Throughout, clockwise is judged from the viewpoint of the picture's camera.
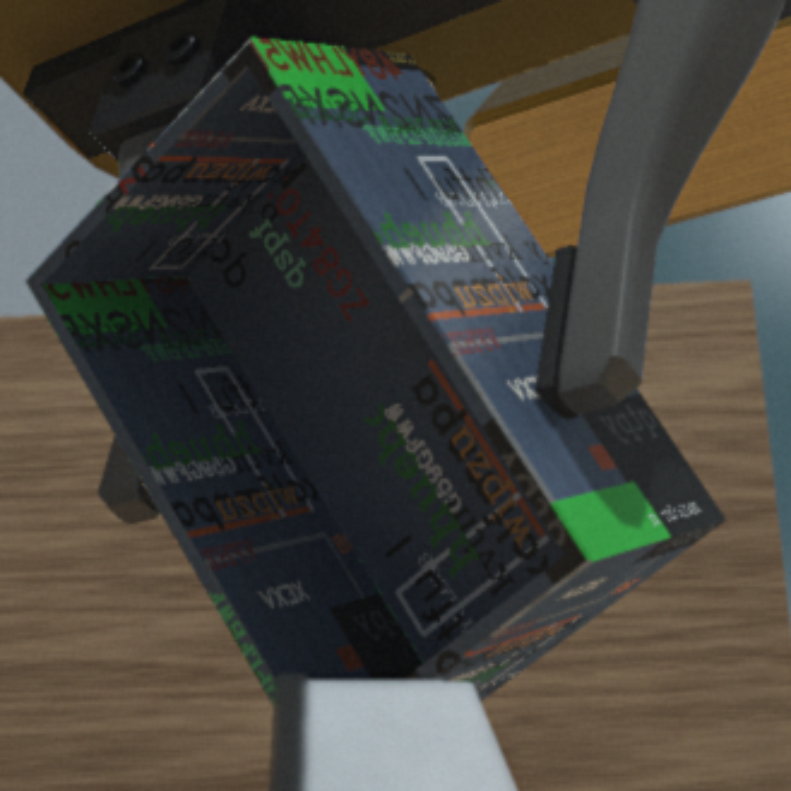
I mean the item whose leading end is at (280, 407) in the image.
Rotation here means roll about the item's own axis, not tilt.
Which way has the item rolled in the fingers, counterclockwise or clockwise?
counterclockwise
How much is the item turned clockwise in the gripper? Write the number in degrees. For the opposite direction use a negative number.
-23
